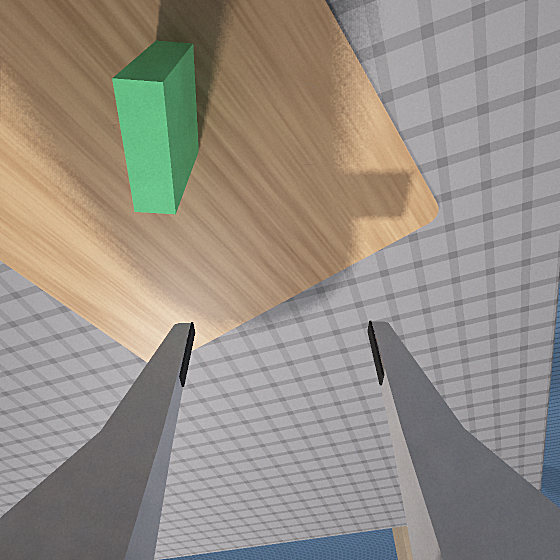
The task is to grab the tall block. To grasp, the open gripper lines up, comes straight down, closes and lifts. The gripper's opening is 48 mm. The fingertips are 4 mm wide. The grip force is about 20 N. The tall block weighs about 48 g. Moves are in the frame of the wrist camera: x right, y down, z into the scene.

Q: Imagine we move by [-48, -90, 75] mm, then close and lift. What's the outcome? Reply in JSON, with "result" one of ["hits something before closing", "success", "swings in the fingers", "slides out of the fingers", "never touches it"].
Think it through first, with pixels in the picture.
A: Open fingertips: [121, 111] and [227, 110]
Their height above the table: 17 mm
Way in: clear.
The fingers overlap it by 48 mm from their tips.
Width at the pads: 16 mm
Once gripped, the pads press on it head-on.
Weight: about 48 g
Center of mass: [165, 123], 1 mm horizontally from the middle of where it's gripped
The pads can hold that.
Answer: {"result": "success"}

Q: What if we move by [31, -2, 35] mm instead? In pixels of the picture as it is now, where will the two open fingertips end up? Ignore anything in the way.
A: [300, 309] and [433, 308]

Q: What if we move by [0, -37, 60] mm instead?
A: [223, 223] and [338, 222]
